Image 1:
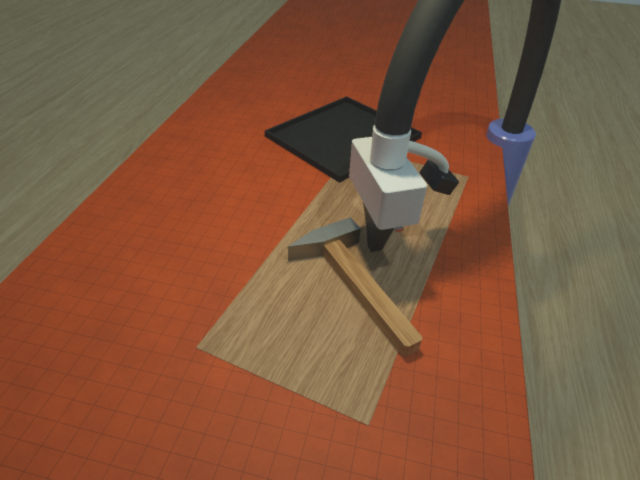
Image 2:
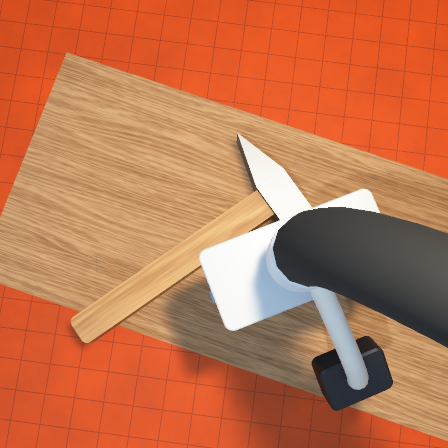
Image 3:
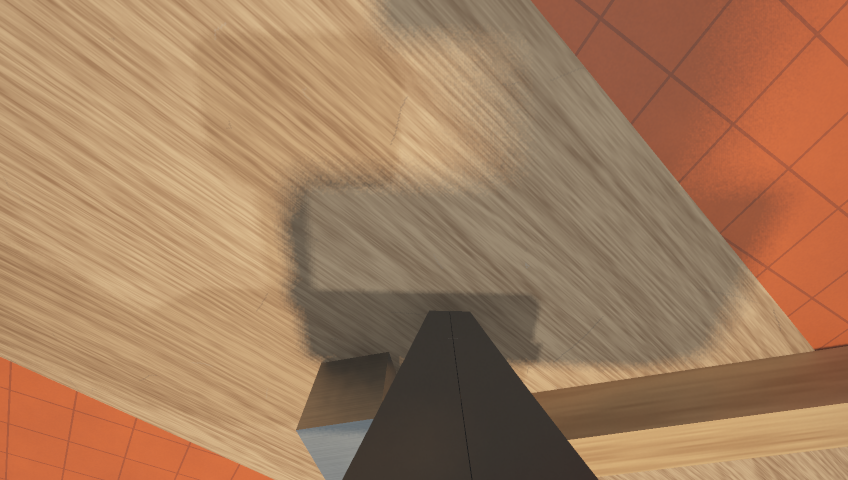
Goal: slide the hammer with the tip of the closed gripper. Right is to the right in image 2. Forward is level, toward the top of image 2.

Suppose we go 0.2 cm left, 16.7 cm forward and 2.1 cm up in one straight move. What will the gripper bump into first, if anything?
The hammer
